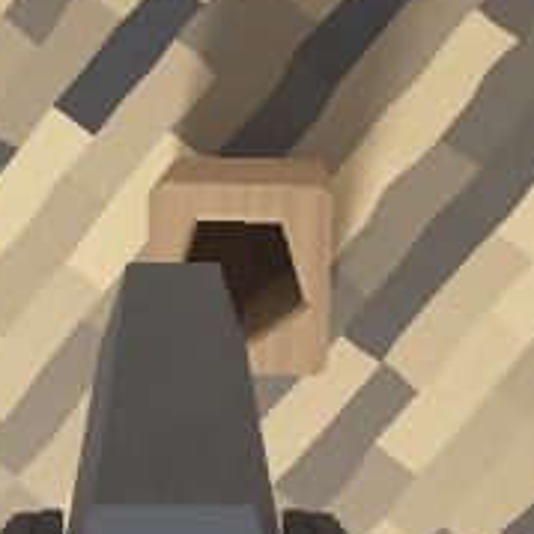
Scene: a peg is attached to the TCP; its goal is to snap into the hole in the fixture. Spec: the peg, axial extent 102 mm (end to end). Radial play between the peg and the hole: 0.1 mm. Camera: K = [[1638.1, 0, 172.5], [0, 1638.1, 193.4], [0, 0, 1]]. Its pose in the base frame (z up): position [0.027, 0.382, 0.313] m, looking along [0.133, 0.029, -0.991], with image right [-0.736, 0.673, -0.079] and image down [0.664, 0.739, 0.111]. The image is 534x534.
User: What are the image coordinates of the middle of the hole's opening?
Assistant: [237, 279]

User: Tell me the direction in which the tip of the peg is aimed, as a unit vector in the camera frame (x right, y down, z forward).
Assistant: [0.00, -0.15, 0.99]

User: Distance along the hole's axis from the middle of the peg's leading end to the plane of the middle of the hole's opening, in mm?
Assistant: Unclear from nearly end-on: about 17 to 44 mm. A look from the side would settle it.

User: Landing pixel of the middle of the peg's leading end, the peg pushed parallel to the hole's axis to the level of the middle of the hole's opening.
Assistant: [185, 294]

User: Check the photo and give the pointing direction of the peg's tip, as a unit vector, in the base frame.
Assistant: [0.03, -0.09, -1.00]

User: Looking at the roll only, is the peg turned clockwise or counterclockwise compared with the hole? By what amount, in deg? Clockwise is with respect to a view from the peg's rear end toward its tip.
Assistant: 1 degree counterclockwise

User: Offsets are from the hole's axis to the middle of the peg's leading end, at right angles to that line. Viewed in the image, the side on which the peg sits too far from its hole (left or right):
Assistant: Left

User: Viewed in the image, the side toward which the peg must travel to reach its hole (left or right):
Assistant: Right

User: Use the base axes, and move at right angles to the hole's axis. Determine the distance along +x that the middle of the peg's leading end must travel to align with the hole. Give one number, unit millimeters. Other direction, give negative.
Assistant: -7.9

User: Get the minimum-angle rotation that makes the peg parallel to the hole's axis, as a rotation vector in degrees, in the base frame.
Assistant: [5, 2, 0]

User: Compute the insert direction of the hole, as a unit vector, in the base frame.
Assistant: [0.00, 0.00, -1.00]

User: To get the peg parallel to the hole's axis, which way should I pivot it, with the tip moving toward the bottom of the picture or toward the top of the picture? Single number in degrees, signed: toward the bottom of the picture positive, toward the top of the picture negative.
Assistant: 3

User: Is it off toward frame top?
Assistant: No

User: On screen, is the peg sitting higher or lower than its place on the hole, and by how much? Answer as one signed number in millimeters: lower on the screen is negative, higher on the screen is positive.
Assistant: -2.6 mm

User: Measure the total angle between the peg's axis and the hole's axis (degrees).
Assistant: 5
